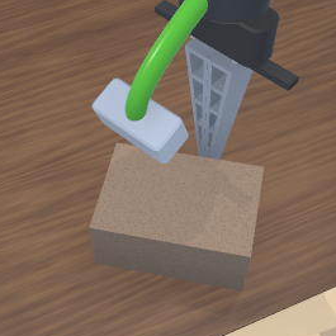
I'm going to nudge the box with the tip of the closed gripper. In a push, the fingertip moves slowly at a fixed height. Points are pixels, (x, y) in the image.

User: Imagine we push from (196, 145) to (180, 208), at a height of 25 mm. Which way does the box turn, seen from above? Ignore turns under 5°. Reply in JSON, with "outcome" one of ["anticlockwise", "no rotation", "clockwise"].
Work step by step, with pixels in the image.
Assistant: In the image, it goes mostly down.
The center of mass is at (178, 215).
The push's line passes through the center of mass.
Pushing down, through the center of mass, slides it with almost no turn.
Answer: {"outcome": "no rotation"}
